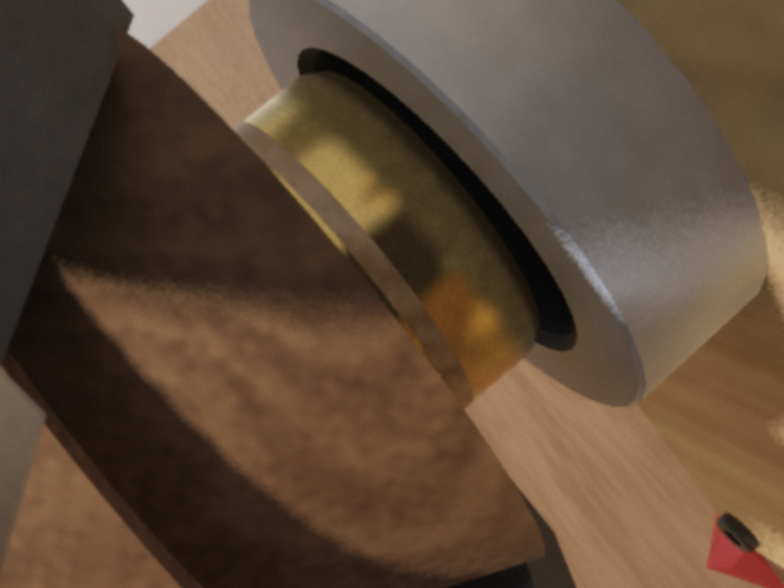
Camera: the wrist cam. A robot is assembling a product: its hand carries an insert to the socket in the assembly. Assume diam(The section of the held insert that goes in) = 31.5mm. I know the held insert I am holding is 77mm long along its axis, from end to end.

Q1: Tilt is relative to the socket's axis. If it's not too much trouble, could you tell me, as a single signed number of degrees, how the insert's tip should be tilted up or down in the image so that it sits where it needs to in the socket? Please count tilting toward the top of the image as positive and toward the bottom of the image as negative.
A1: +3°
